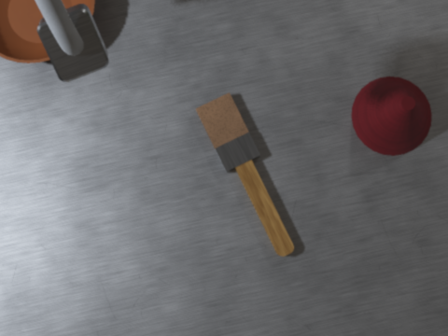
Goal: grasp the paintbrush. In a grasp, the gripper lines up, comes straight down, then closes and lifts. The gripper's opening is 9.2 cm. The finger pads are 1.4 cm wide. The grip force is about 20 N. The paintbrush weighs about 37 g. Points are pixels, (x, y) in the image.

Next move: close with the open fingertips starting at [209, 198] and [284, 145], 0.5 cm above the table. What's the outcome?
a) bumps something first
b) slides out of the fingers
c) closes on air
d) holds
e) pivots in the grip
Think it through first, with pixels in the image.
Way in: clear.
The fingers overlap it by 0.8 cm from their tips.
Width at the pads: 3.0 cm
Once gripped, the pads press on it about 10° from head-on.
Weight: about 37 g
Center of mass: [243, 164], 0.7 cm horizontally from the middle of where it's gripped
The pads can hold that.
Answer: d
